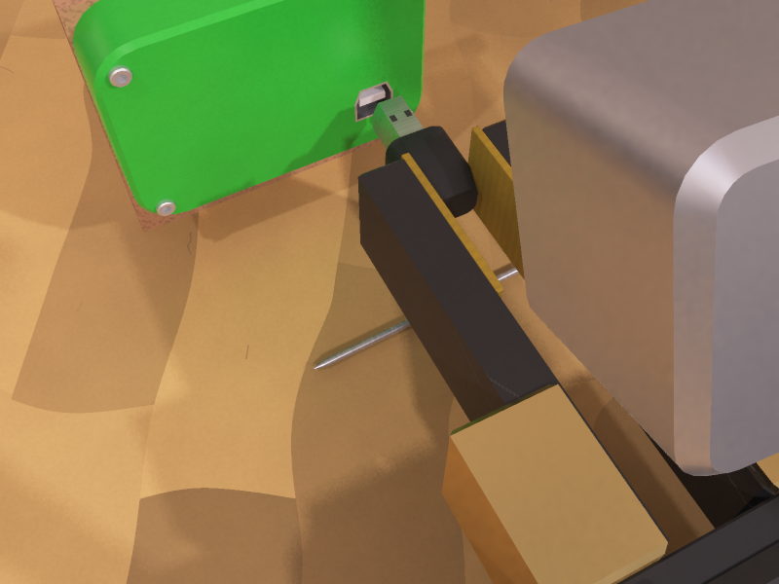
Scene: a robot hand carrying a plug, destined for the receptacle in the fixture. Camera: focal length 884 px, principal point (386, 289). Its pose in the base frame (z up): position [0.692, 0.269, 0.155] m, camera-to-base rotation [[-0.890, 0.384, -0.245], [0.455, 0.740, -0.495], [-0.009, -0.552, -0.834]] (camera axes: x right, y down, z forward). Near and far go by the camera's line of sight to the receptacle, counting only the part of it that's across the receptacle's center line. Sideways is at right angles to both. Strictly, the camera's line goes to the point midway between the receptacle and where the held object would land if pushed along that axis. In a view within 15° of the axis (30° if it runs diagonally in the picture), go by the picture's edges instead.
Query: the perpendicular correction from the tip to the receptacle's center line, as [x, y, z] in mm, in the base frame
[-0.1, 0.0, -3.7]
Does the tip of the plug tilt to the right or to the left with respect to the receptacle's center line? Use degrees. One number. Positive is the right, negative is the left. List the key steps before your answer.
Tip at (388, 110)
30 mm back along its center line: (453, 207)
If it were straight, that would be at (456, 204)
The difference has a component of 3.1 px to the left
At about 4.95 px/mm, that's 3.1 / 4.95 = 0.6 mm
Its tail end leans asin(0.6 / 30) = 1° that way, so its tip points to the right
=> 1
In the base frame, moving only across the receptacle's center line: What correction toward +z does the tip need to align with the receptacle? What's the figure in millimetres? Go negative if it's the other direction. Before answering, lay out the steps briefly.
Move to the right ≈ -1.4 mm, along [-0.91, 0.00, 0.41]
Move away from the viewer ≈ 3.4 mm, along [-0.41, 0.00, -0.91]
z: -1.4 × 0.41 + 3.4 × -0.91 = -3.7 mm
=> -3.7
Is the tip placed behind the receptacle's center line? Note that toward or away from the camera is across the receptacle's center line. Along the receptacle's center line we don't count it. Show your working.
Tip at (388, 110), receptacle at (373, 100)
Gap along the axis ≈ 7.6 mm
Pushed straight in, it lands at (373, 88)
Its miss has a component of 9.9 px toward the viewer
Scale that way ≈ 2.92 px/mm
Offset = 9.9 / 2.92 = 3.4 mm
=> No
